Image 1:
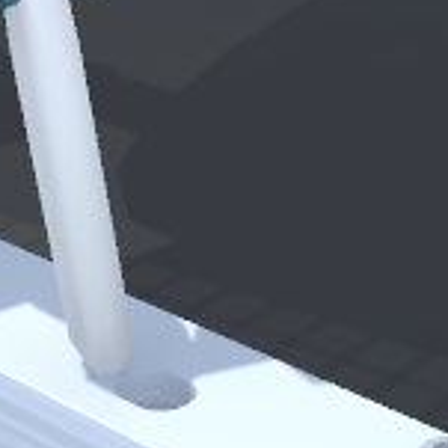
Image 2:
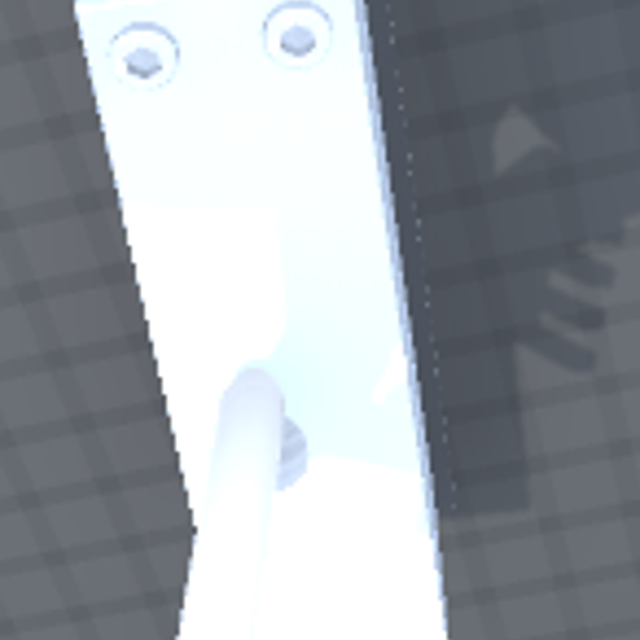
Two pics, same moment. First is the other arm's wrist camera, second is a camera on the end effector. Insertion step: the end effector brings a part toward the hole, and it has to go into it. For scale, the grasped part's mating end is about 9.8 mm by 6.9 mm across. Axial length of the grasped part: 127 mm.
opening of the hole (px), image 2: (268, 453)

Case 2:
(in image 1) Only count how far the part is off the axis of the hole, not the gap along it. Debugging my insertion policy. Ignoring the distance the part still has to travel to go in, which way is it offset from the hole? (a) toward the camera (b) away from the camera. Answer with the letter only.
b

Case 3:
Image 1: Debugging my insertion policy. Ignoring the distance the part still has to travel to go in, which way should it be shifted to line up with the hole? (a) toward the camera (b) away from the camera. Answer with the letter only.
a
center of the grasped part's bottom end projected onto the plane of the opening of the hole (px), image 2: (255, 387)
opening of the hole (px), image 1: (155, 390)
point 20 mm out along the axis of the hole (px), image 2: (270, 584)
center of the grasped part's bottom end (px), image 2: (255, 389)
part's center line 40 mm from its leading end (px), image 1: (51, 83)
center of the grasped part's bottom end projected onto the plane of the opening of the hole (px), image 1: (106, 366)

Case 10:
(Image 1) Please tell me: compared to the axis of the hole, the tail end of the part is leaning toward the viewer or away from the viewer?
toward

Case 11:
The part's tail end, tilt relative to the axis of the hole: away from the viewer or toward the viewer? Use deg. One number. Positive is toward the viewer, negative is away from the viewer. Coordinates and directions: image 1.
3
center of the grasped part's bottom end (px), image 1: (106, 364)

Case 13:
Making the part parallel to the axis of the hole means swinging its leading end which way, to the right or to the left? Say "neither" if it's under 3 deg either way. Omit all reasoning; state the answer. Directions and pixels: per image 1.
left

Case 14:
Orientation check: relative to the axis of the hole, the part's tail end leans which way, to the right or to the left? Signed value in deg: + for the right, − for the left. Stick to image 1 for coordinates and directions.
-5

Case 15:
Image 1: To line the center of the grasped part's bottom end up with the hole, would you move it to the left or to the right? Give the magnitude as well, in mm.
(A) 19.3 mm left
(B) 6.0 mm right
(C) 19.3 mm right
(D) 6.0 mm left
B

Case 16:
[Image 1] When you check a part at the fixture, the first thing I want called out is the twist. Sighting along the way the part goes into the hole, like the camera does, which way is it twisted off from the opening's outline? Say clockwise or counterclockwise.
clockwise

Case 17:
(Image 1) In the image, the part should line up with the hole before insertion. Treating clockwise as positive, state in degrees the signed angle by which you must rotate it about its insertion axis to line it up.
-13°
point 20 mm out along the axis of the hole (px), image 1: (144, 247)
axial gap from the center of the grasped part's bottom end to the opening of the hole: 0.4 mm

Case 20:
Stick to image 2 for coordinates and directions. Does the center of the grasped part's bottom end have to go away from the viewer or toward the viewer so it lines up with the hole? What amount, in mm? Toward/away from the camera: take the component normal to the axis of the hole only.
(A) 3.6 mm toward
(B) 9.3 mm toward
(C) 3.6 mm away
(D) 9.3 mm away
D

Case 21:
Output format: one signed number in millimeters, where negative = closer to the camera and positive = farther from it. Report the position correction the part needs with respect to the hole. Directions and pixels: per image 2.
9.3
